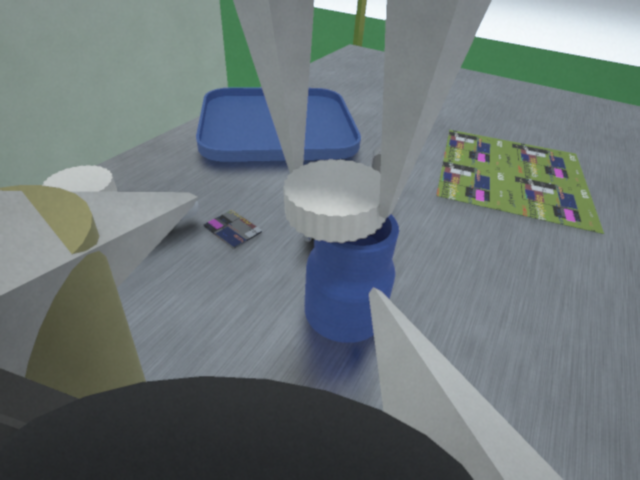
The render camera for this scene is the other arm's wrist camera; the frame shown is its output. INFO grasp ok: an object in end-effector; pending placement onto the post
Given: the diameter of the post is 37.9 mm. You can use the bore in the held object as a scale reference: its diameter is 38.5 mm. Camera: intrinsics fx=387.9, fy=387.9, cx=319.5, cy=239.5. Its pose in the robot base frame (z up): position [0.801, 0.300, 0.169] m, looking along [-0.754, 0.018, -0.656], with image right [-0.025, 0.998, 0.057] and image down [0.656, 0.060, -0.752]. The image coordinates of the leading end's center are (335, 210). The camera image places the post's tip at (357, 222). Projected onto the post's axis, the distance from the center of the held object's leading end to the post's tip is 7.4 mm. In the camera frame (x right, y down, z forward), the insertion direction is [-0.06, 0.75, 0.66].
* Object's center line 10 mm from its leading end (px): (336, 190)
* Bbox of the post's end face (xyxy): [317, 199, 397, 249]
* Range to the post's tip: 17.7 cm
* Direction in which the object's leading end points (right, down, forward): [0.00, 0.77, 0.64]
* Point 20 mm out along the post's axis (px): (363, 185)
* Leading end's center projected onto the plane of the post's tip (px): (334, 223)
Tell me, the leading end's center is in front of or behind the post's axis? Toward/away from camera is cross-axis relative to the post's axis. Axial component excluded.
In front
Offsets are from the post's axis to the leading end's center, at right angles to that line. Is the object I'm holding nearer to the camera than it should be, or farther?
It's nearer than it should be.
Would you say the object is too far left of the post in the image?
Yes
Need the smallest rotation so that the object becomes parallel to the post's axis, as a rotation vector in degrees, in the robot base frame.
[-3, 1, 0]
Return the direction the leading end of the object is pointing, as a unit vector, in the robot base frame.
[0.02, 0.05, -1.00]
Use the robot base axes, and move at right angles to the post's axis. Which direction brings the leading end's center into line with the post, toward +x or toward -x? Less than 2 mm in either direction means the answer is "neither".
neither
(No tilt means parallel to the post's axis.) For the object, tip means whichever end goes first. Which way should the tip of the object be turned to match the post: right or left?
Left
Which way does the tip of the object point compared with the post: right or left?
Right
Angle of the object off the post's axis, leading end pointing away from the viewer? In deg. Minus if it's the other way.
-1
